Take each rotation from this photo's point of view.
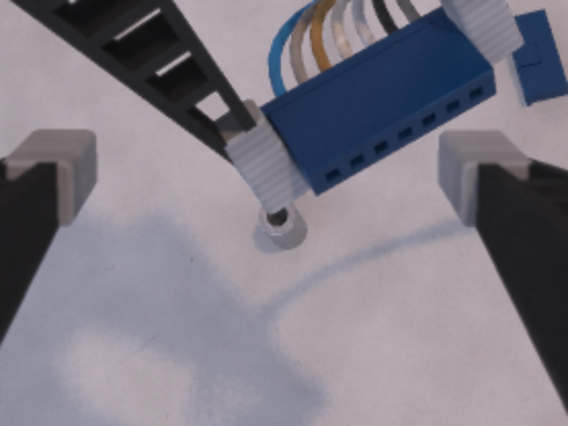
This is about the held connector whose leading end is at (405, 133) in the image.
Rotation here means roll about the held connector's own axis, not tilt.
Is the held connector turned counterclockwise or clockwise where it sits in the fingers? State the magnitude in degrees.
clockwise, 6°
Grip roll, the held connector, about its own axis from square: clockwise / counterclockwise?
clockwise
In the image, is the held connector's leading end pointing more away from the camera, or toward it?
toward
